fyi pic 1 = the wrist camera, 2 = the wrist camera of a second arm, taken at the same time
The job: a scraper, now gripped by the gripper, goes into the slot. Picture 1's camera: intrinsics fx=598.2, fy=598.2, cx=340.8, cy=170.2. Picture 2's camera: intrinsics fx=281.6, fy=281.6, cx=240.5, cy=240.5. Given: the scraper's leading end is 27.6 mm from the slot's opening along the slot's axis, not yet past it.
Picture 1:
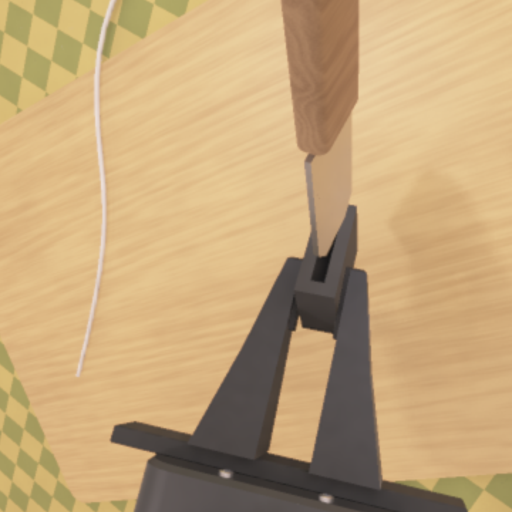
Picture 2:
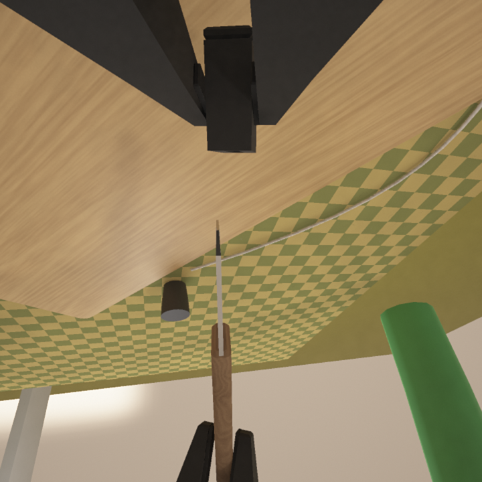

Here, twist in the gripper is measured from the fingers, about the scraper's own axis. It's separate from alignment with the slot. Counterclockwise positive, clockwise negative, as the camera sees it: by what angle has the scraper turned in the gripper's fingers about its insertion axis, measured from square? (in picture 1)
-19°

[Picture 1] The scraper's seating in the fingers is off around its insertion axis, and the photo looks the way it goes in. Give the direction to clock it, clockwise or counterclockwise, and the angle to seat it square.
counterclockwise, 19°

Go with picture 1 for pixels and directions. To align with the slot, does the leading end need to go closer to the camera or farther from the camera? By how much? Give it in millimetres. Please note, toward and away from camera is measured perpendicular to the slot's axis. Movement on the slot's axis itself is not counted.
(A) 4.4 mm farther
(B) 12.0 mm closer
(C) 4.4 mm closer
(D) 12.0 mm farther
D

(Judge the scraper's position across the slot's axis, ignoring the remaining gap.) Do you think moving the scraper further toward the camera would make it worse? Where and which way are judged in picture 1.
Yes

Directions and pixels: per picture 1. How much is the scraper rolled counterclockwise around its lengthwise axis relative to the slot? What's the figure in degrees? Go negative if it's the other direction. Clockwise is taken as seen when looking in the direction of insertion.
-10

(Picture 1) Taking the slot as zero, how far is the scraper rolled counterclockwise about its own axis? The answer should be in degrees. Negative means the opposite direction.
-10

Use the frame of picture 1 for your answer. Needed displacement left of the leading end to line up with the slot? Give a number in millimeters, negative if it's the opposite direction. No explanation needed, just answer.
2.8

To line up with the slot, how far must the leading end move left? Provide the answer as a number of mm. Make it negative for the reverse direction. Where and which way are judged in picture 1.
2.8

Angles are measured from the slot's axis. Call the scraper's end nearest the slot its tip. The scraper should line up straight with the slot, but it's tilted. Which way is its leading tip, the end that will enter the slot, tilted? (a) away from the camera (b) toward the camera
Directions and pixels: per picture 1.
b

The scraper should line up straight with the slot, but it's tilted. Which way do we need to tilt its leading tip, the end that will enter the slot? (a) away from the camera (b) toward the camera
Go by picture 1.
a
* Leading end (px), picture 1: x=334, y=235
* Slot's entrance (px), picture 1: x=326, y=245
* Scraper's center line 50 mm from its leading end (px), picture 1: x=329, y=130
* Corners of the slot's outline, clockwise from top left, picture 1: x=329, y=211, x=342, y=213, x=324, y=283, x=310, y=280
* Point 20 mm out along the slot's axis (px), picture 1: x=324, y=217
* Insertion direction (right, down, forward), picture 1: [0.03, 0.60, 0.80]
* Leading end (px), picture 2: x=217, y=224
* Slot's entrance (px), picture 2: x=235, y=151
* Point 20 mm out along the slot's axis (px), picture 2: x=236, y=201
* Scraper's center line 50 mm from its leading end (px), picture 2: x=220, y=331
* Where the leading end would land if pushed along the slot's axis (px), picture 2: x=215, y=151
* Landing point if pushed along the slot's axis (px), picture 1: x=337, y=274

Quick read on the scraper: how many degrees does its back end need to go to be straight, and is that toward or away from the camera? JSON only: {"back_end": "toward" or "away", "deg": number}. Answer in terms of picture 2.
{"back_end": "toward", "deg": 2}

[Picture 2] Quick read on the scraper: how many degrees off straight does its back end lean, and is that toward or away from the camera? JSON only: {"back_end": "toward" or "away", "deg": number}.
{"back_end": "away", "deg": 2}
